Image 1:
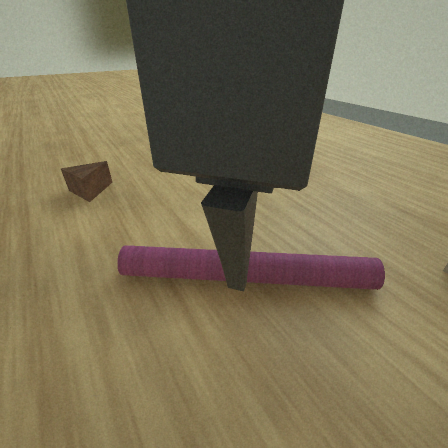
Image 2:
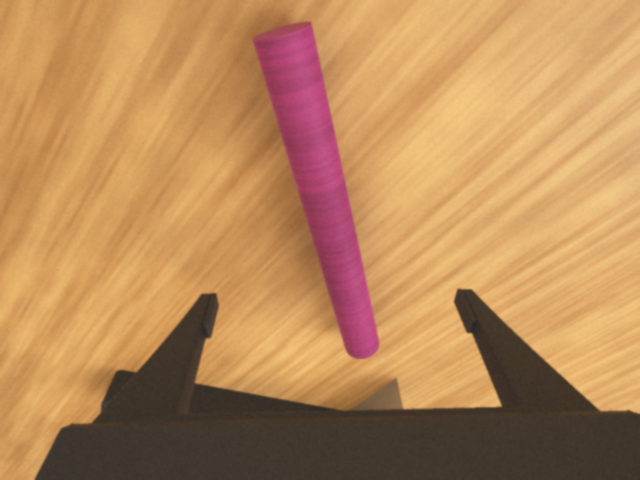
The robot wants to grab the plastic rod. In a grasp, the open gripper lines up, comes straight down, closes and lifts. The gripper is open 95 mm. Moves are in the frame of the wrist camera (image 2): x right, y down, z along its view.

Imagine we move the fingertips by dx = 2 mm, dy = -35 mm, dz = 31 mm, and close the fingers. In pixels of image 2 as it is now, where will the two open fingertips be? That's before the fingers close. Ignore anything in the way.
(240, 216) and (438, 214)

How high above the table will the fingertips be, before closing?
2 mm

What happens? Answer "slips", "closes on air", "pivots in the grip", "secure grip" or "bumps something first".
secure grip
